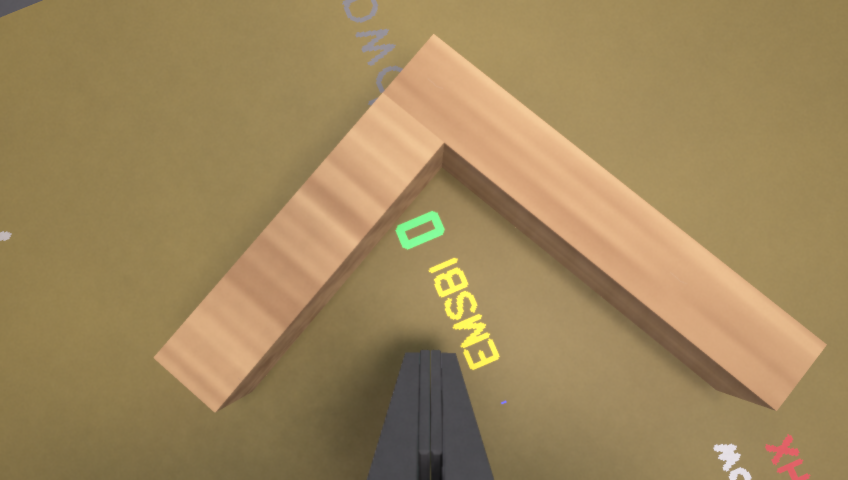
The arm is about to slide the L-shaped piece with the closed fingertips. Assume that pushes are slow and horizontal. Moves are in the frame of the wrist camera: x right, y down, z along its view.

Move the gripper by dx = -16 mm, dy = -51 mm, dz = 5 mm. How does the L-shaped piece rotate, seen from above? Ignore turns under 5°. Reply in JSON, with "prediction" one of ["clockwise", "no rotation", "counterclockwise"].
{"prediction": "clockwise"}
